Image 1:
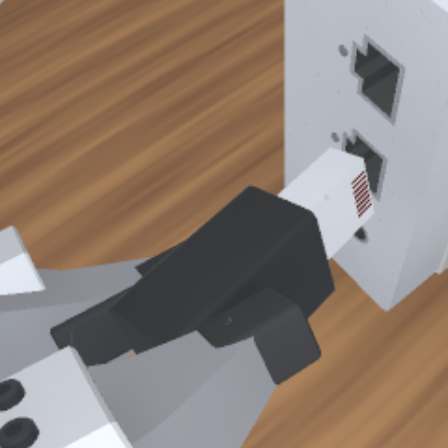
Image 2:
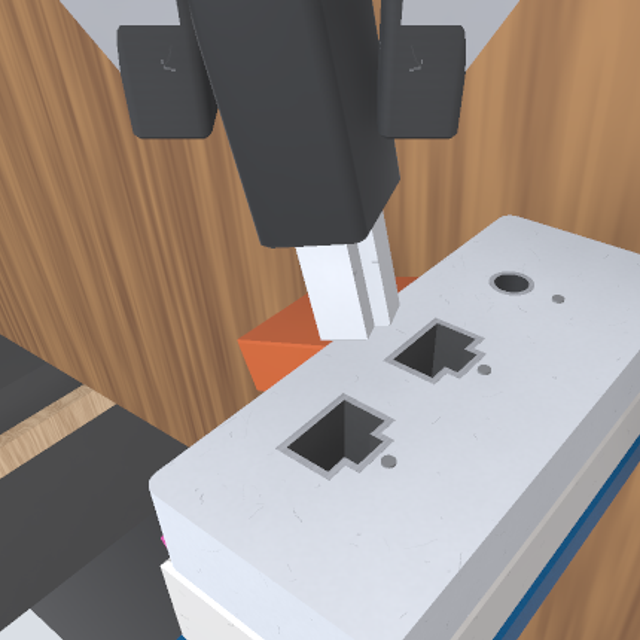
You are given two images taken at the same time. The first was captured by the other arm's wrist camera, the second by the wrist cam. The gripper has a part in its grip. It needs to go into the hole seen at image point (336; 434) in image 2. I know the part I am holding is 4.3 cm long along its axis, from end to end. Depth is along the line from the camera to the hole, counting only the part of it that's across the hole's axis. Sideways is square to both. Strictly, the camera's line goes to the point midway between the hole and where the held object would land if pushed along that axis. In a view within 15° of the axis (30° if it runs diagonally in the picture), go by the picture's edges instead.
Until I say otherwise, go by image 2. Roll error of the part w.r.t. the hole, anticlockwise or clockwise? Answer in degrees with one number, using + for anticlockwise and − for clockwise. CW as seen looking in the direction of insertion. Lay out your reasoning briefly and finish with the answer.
Across its leading end, its midline runs from (327, 317) to (387, 316)
Matched to the hole, that would run from (333, 311) to (382, 323)
So it's rolled about 21° anticlockwise
Answer: 21
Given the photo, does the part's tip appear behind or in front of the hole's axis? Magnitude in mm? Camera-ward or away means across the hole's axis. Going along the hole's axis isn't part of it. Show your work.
Image 2: leading end at (357, 317), hole at (336, 434)
Image 1: leading end at (353, 179), hole at (379, 81)
Let g be the gap along the axis, d the offset away from image 2's camera, and s the offset to the right in image 2
s ≈ 2.9 mm
In image 2 it looks 16.0 mm out along the axis: 0.72 g + 0.69 d - 0.02 s = 16.0
In image 1 it looks 11.1 mm across the axis (down is positive): 0.93 d - 0.36 s = 11.1
Solving: g = 9.8 mm, d = 13.1 mm
Answer: behind, 13.1 mm
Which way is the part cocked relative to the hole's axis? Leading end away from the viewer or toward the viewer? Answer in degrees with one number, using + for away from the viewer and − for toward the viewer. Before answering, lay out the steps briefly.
If it were straight, the part would be seen about 56° from end-on
It's seen about 59° from end-on
Its back end leans 59 - 56 = 3° away from the viewer, so its leading end points toward the viewer
Answer: -3
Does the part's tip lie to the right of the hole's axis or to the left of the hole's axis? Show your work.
Leading end at (357, 317), hole at (336, 434)
Gap along the axis ≈ 9.7 mm
Pushed straight in, it lands at (356, 372)
Its miss has a component of 20.7 px to the right
Scale that way ≈ 7.15 px/mm
Offset = 20.7 / 7.15 = 2.9 mm
Answer: right
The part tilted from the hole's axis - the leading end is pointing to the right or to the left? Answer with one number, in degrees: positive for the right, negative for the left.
11
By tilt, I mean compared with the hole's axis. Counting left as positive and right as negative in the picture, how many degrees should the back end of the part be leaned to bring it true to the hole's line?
-11°
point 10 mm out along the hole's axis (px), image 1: (332, 111)
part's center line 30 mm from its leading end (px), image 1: (225, 302)
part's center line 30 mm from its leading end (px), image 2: (304, 85)
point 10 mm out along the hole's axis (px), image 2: (335, 375)
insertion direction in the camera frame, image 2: [0.02, 0.73, 0.69]
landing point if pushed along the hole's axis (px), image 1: (396, 149)
